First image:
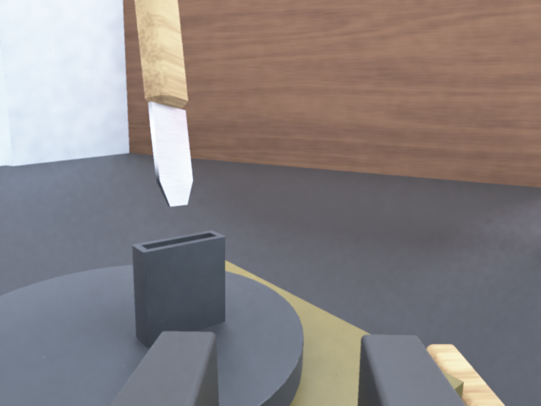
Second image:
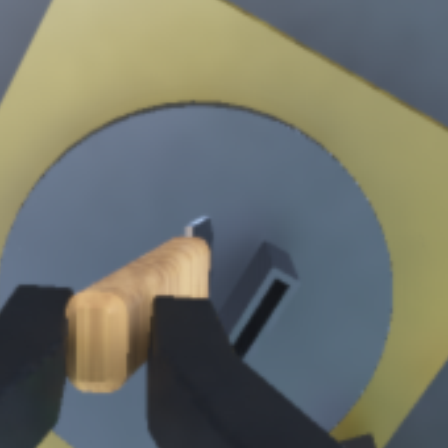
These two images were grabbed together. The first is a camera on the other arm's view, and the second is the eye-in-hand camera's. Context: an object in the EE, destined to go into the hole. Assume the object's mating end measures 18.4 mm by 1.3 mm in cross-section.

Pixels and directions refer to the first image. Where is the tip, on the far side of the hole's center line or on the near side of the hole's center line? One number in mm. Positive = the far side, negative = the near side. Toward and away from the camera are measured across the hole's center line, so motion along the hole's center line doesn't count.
21.0
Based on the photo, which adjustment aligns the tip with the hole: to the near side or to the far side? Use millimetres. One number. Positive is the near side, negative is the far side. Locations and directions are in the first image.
21.0
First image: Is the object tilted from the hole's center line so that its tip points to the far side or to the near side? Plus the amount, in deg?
Near side, 12°
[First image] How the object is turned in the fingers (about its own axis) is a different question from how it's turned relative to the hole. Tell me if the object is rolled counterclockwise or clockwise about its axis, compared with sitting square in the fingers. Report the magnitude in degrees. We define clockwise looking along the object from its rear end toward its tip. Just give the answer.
Counterclockwise, 4°
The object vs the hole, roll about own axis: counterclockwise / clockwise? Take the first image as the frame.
Counterclockwise
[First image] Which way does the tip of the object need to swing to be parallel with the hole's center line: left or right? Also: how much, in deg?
Left, 5°
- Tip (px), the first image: (178, 205)
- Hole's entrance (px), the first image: (180, 240)
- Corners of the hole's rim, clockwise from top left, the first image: (141, 245), (209, 232), (217, 235), (147, 249)
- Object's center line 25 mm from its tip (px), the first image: (170, 127)
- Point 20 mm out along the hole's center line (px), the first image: (179, 168)
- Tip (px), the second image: (210, 253)
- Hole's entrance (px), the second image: (258, 319)
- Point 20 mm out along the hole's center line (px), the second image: (265, 345)
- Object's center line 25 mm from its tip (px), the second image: (193, 267)
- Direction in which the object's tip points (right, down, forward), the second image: [0.28, -0.24, 0.93]
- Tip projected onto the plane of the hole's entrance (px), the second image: (210, 248)
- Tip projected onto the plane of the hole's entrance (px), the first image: (178, 221)
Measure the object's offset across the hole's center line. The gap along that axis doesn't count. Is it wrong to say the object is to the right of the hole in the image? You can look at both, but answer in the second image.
Yes
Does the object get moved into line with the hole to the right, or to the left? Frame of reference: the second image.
right
